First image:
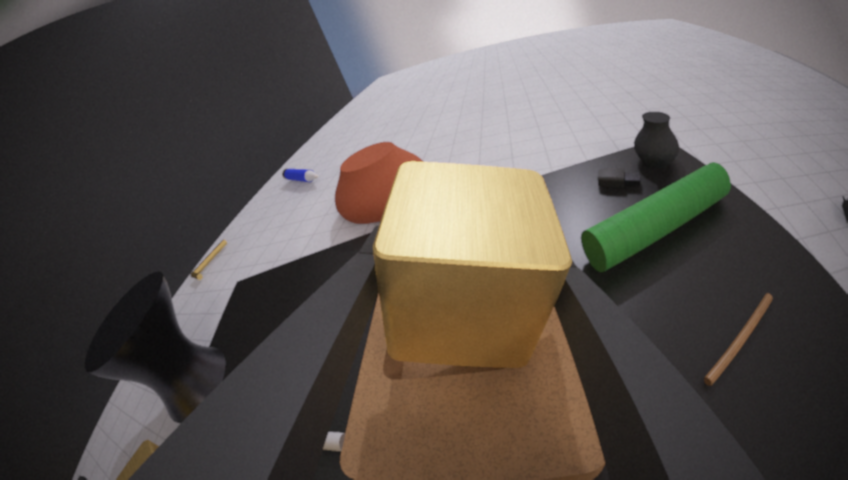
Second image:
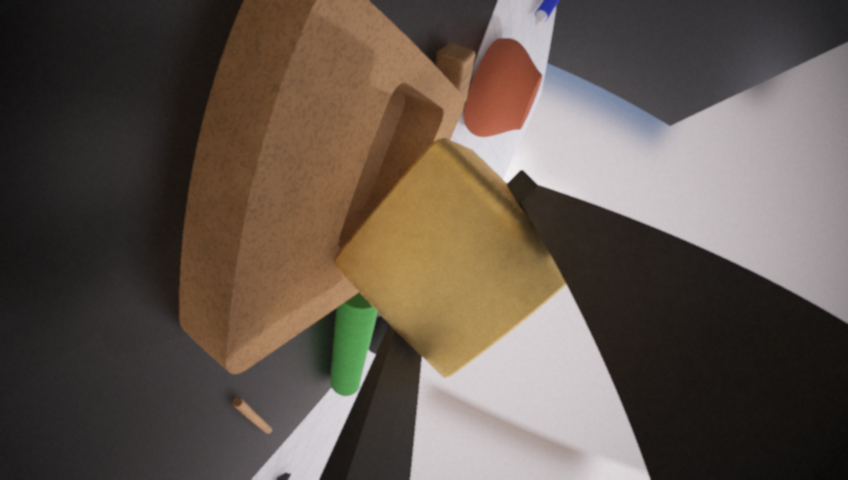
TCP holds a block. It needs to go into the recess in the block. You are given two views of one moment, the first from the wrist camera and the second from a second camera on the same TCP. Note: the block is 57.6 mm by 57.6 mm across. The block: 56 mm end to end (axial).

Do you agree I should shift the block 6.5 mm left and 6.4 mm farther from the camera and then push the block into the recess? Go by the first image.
No. Tilt the block's back end 18.3° left and 7.8° farther from the camera, pivoting on its leading end. Then make that move, and push it straight in.

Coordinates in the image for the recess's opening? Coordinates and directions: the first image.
[449, 319]

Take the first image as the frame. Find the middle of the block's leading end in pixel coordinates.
[460, 309]

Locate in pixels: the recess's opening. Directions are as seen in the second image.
[398, 168]

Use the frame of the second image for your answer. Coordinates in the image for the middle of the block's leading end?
[409, 198]

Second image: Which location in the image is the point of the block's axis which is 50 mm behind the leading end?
[500, 292]

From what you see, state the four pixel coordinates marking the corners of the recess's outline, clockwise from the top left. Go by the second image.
[398, 77], [446, 110], [399, 226], [334, 253]

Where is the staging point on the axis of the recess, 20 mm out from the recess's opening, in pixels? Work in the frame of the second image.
[443, 189]

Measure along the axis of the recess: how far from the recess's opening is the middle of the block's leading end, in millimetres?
9.8 mm

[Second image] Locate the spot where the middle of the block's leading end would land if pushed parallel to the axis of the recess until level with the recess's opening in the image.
[387, 188]

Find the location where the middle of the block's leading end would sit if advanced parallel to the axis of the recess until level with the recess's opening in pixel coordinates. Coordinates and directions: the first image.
[466, 322]

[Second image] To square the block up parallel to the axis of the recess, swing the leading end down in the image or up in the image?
down

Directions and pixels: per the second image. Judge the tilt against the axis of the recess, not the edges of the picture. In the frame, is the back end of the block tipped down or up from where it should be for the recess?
down

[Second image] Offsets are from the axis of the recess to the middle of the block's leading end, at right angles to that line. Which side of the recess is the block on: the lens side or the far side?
the lens side

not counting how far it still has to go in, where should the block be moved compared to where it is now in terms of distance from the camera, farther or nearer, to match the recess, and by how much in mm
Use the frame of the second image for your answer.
farther, 2.1 mm

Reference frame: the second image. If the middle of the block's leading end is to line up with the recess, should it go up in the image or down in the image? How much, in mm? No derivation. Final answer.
up, 8.9 mm

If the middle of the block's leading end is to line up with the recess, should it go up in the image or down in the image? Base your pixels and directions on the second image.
up
